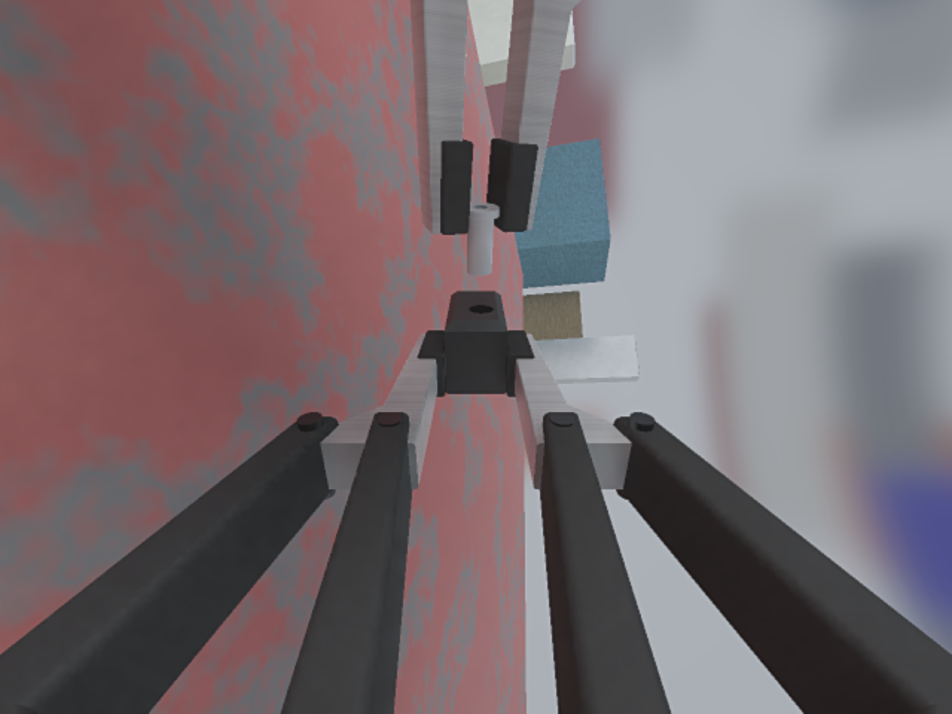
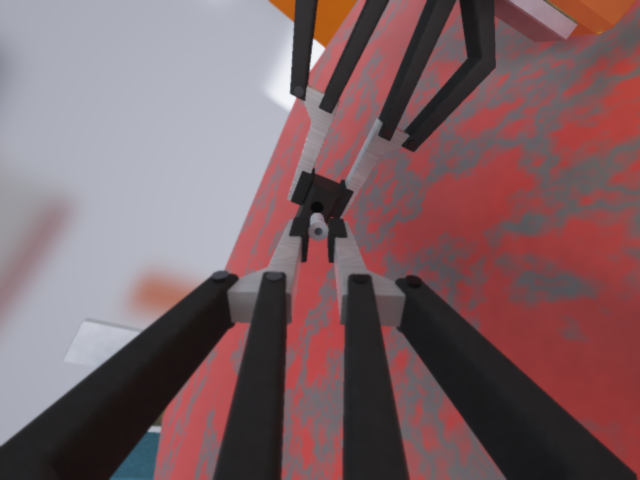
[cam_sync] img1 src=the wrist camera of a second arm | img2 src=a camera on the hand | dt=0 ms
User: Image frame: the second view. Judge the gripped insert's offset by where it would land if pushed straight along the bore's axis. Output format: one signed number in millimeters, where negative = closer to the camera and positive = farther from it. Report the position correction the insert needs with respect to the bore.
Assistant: -2

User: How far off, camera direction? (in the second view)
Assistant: 2 mm too far from the camera.

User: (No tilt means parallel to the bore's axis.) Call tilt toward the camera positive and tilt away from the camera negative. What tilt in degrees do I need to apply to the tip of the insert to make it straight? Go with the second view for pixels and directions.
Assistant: +8.2°

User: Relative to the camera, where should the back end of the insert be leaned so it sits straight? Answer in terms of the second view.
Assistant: Away from the camera
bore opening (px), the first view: (481, 309)
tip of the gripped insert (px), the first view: (479, 271)
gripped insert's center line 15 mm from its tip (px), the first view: (480, 217)
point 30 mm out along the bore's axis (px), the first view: (481, 201)
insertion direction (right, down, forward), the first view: [0.00, 0.89, 0.45]
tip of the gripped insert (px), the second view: (317, 219)
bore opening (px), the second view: (317, 207)
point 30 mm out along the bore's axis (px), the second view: (317, 234)
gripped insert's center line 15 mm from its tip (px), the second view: (318, 229)
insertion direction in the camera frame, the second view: [-0.01, -0.53, 0.85]
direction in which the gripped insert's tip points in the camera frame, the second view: [-0.05, -0.41, 0.91]
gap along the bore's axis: 11 mm
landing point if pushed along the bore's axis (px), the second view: (317, 210)
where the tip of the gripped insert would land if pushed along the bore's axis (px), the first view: (479, 307)

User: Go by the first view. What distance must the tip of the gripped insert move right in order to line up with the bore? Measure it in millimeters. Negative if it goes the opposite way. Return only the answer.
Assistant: 1

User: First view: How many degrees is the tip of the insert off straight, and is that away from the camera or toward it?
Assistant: 8.3°, away from the camera

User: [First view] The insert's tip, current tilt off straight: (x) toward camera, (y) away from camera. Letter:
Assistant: y
